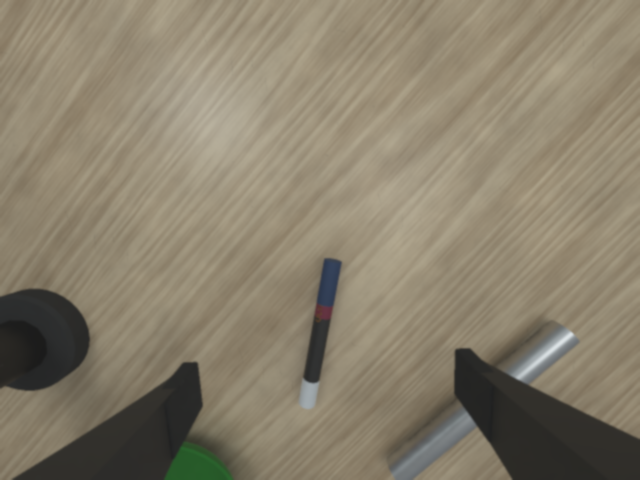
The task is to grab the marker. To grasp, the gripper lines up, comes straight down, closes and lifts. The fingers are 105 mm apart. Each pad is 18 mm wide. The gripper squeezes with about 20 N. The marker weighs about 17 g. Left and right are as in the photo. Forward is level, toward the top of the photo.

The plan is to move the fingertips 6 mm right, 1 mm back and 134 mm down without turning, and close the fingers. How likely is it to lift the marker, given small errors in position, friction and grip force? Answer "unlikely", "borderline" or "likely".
borderline
